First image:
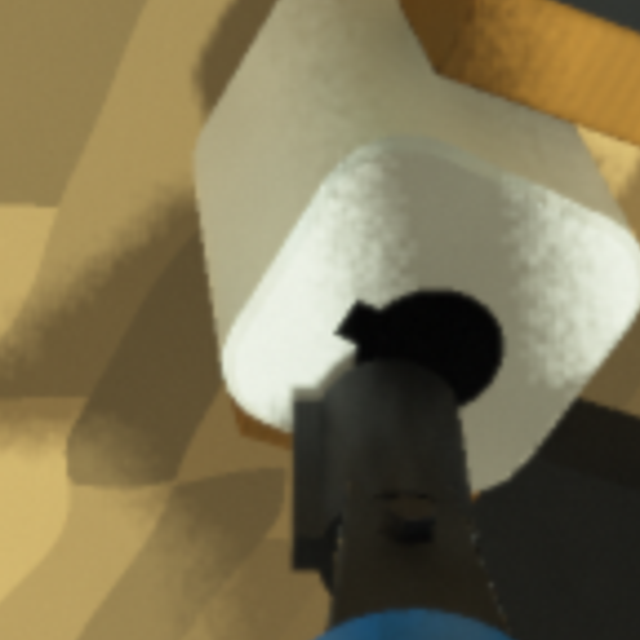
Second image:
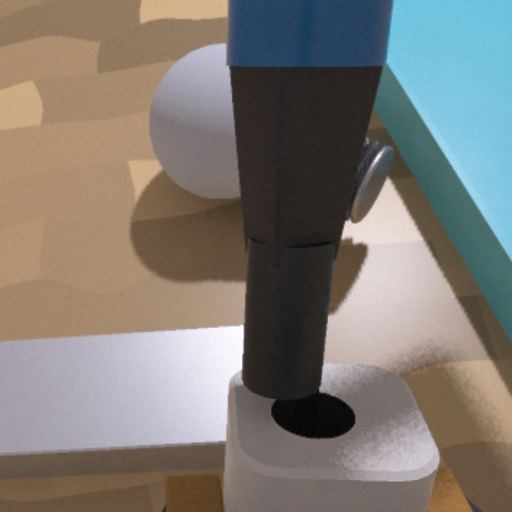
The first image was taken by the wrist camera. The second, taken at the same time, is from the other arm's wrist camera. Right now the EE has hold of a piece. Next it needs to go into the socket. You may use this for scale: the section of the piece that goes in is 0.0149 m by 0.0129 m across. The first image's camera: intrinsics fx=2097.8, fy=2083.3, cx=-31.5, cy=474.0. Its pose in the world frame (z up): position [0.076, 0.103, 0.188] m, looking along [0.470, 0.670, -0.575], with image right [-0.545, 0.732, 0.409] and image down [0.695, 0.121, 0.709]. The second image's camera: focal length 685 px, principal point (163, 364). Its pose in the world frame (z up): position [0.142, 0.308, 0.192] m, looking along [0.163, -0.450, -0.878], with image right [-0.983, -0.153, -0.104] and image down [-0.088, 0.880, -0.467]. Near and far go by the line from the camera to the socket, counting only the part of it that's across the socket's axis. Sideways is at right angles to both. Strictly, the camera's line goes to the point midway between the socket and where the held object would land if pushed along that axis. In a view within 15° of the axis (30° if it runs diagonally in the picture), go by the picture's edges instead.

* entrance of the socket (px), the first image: (428, 354)
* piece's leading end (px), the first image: (387, 418)
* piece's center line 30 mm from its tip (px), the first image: (401, 599)
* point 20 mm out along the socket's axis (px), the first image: (466, 472)
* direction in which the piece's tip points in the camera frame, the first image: [0.14, -0.50, 0.86]
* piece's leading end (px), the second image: (280, 382)
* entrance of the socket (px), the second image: (312, 413)
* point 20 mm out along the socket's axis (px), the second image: (326, 304)
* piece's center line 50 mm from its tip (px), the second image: (305, 45)
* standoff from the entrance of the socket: 0.47 cm
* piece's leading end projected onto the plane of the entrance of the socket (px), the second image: (278, 406)
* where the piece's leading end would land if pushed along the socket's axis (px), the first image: (380, 392)

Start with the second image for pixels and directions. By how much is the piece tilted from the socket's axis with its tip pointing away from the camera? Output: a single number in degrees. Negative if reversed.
-7

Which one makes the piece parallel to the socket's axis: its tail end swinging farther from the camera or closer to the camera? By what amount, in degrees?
closer, 7°

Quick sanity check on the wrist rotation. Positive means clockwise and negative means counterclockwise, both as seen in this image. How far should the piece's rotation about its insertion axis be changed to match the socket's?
27°

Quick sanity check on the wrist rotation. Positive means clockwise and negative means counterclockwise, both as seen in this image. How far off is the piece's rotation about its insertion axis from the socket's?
-27°
